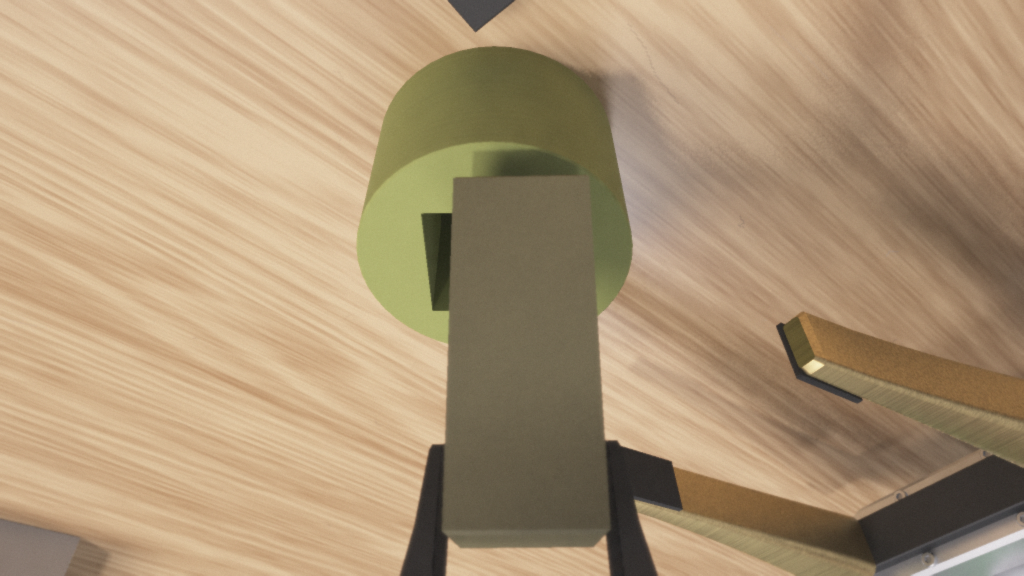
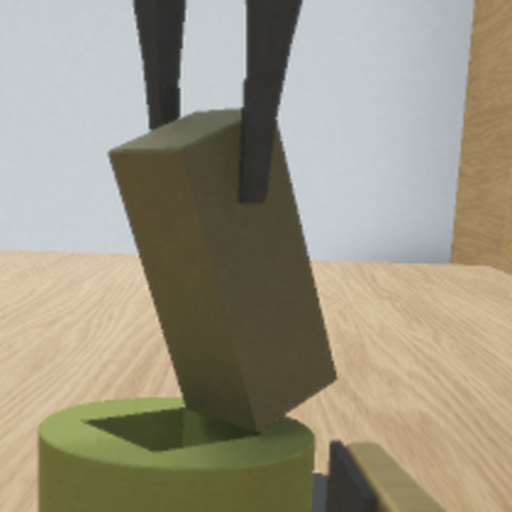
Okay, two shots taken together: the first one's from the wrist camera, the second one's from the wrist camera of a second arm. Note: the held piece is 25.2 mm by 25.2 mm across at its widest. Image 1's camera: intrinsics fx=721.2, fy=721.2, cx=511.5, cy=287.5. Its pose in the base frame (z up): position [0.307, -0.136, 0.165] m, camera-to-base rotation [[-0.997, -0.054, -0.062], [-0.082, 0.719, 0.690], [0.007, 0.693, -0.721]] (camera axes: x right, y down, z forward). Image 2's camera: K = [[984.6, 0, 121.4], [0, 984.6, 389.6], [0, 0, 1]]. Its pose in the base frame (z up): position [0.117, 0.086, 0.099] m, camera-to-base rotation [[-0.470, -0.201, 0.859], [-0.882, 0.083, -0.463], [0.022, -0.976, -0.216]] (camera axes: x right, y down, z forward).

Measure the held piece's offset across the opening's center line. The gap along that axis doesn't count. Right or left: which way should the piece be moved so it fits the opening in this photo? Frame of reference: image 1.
left

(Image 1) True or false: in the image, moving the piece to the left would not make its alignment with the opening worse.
True

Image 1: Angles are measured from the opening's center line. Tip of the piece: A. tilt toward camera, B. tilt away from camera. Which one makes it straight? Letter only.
B

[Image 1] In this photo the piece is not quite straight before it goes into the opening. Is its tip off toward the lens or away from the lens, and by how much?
Toward the lens, 21.7°

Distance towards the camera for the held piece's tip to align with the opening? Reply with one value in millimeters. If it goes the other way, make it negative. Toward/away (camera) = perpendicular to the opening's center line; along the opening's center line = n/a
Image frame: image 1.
-21

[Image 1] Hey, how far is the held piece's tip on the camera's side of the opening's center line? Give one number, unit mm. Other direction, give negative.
+21
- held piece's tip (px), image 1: (521, 209)
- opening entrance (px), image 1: (492, 264)
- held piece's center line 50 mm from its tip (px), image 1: (525, 458)
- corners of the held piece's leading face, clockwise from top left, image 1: (456, 177), (585, 174), (577, 236), (466, 238)
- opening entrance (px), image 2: (170, 427)
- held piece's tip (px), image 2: (260, 396)
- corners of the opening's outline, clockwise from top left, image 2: (80, 421), (184, 407), (264, 434), (154, 452)
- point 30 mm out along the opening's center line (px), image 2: (175, 295)
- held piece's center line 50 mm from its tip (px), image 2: (205, 191)
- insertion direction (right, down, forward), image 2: [-0.02, 0.98, 0.22]
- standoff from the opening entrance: 6 mm
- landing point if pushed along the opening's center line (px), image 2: (259, 423)
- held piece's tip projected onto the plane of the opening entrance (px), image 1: (521, 190)
